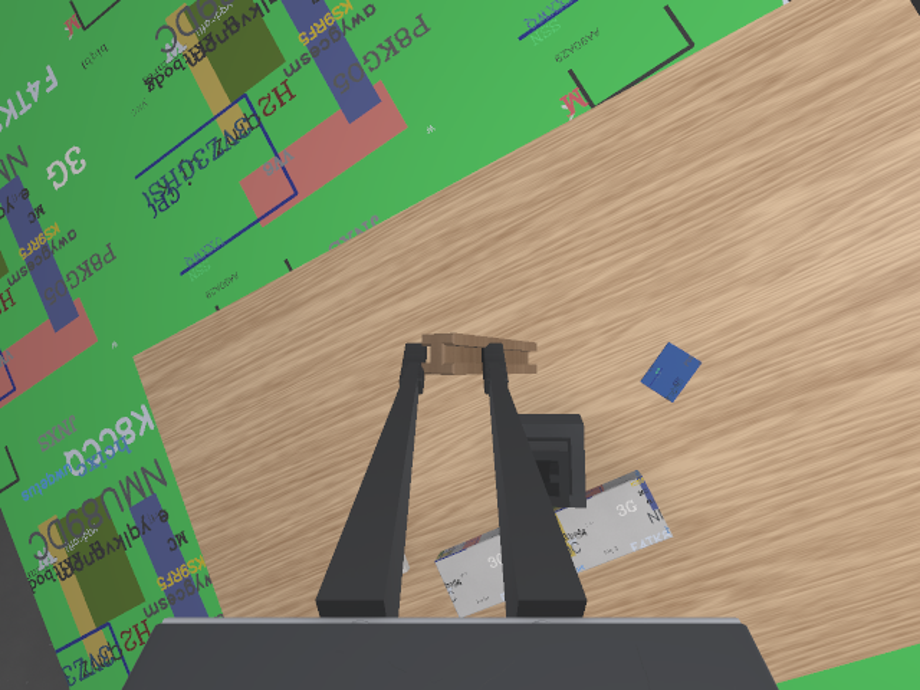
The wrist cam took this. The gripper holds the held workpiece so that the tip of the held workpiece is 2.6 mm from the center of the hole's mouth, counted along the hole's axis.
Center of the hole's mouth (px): (540, 478)
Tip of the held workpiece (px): (523, 358)
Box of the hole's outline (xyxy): [522, 460, 558, 496]
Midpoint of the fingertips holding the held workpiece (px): (454, 349)
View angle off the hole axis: 14°
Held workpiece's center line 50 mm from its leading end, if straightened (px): (513, 356)
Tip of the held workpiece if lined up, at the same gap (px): (540, 479)
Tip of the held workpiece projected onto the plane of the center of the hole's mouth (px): (523, 358)

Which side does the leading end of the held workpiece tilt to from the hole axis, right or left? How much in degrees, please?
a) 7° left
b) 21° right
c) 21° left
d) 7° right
b

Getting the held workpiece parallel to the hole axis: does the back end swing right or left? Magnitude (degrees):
Right, 21°

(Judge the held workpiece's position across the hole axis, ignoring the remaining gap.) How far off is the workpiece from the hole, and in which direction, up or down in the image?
61 mm up

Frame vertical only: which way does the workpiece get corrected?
Toward the bottom
